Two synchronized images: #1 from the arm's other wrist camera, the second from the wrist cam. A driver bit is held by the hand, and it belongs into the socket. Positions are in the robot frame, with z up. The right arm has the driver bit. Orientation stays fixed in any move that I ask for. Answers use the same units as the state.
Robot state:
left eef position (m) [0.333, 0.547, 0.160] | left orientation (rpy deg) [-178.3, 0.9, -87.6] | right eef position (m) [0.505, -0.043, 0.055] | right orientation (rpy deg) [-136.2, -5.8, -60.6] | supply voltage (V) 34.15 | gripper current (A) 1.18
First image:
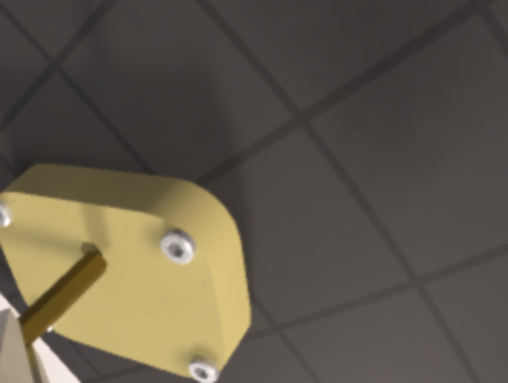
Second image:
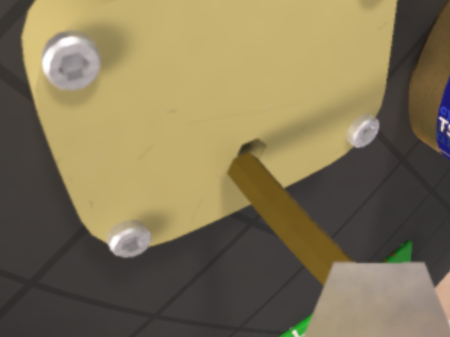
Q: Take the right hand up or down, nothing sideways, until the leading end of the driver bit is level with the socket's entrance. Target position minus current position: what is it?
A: [0.000, 0.000, -0.002]
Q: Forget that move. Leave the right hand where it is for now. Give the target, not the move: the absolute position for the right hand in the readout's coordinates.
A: [0.505, -0.043, 0.055]
